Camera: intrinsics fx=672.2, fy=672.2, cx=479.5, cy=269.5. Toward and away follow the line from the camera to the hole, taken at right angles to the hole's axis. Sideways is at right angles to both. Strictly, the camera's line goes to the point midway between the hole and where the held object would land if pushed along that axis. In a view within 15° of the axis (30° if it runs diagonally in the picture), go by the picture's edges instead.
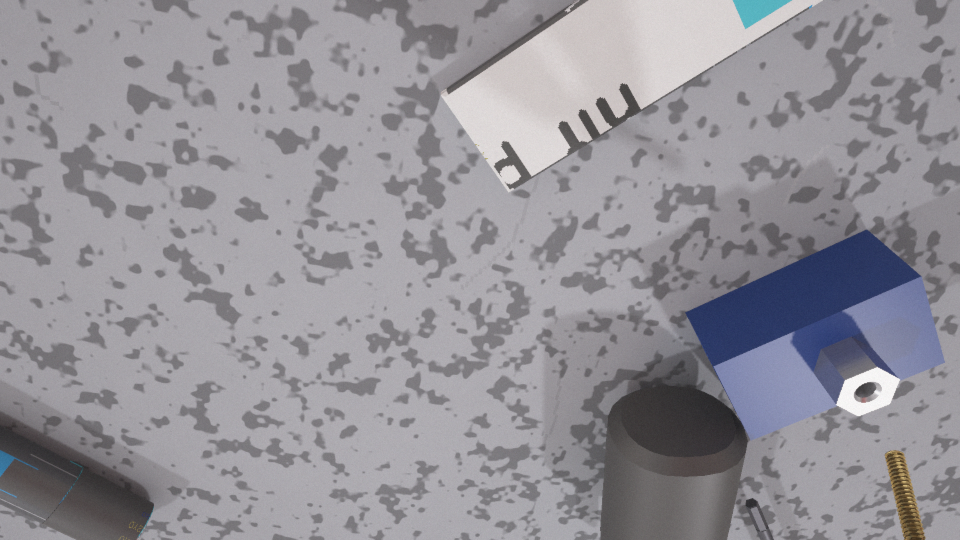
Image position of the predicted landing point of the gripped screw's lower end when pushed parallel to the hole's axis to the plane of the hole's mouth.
(852, 398)

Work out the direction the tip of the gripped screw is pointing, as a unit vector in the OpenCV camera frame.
[0.21, -0.70, 0.68]

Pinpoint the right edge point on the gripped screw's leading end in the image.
(904, 452)

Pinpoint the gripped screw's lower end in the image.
(894, 454)

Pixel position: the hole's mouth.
(867, 392)

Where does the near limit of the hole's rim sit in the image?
(863, 386)

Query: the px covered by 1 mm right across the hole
5.8

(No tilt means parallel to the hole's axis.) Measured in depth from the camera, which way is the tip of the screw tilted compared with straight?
Toward the camera

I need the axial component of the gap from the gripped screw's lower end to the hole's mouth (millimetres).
13.9 mm

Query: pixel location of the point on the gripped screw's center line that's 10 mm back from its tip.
(908, 510)

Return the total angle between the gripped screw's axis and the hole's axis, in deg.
20°
